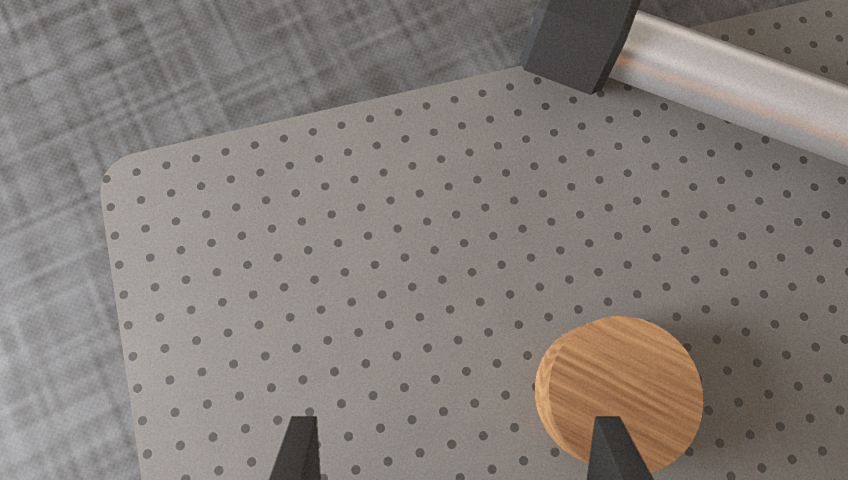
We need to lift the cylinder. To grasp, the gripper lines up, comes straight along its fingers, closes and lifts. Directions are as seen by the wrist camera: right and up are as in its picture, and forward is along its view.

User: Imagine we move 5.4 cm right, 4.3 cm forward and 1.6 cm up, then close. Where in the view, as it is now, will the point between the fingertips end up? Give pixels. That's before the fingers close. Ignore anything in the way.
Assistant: (620, 353)

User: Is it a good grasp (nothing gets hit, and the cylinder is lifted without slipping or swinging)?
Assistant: Yes.

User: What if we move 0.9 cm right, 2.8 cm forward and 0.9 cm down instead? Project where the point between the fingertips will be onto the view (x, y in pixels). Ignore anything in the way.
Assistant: (480, 448)

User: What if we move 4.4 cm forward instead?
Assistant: (448, 404)

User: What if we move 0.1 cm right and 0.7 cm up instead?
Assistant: (460, 422)

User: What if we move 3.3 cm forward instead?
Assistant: (449, 413)

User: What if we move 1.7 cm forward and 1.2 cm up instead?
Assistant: (452, 387)

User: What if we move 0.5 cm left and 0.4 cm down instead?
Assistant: (433, 466)

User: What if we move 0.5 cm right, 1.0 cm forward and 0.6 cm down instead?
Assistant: (473, 461)
